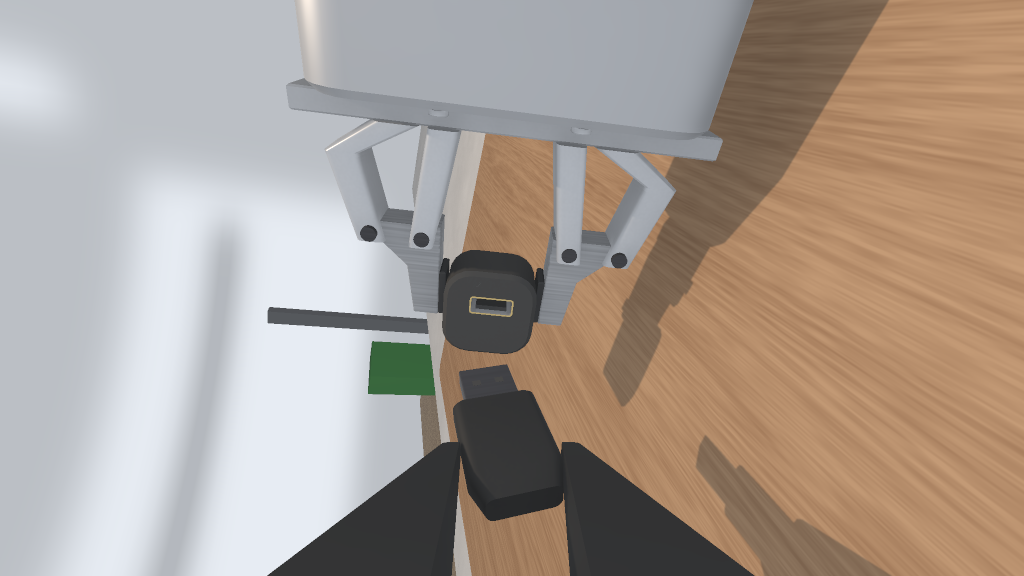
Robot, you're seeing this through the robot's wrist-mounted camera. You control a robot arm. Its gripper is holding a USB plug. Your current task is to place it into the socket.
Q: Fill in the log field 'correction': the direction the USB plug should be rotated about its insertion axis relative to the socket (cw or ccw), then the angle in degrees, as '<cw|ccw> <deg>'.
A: cw 7
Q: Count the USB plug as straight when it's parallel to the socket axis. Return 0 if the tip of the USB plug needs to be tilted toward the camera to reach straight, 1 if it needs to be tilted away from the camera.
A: 0
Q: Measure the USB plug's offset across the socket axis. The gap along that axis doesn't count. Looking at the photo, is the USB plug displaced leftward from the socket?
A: Yes
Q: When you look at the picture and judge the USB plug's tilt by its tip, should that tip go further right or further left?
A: The tip should go further right.
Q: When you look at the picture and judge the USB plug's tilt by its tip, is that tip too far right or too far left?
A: The tip is too far left.
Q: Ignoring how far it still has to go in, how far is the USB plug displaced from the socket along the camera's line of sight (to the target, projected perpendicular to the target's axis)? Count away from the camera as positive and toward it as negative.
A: +1.5 mm
